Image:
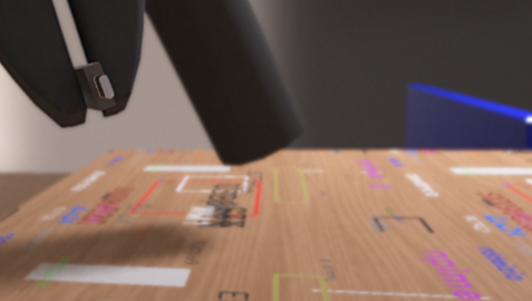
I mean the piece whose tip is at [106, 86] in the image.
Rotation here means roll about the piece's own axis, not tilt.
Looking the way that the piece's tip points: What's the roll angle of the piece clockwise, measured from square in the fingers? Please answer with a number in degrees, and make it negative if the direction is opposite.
6.1

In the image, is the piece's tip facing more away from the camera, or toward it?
Toward

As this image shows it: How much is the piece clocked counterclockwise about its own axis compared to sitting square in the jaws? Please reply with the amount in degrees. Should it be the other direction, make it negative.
6.1

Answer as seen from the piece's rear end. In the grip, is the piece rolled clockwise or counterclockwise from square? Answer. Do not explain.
Clockwise

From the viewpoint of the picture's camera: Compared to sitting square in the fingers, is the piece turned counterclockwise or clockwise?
Counterclockwise
